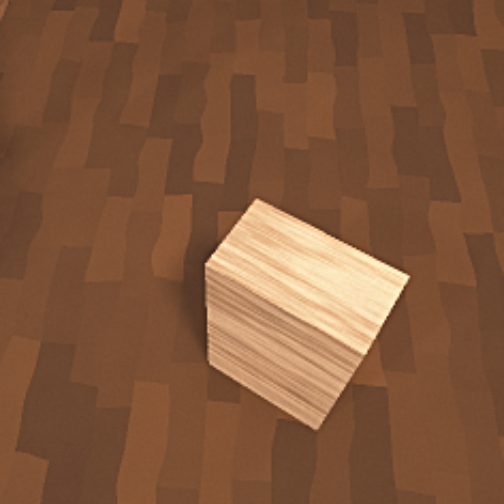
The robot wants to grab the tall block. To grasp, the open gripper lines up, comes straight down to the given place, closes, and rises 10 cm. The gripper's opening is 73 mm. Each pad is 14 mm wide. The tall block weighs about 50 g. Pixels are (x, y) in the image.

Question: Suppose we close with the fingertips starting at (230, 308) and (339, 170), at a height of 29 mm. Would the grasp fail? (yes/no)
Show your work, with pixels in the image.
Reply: Way in: a finger hits the tall block at (227, 235).
Answer: yes
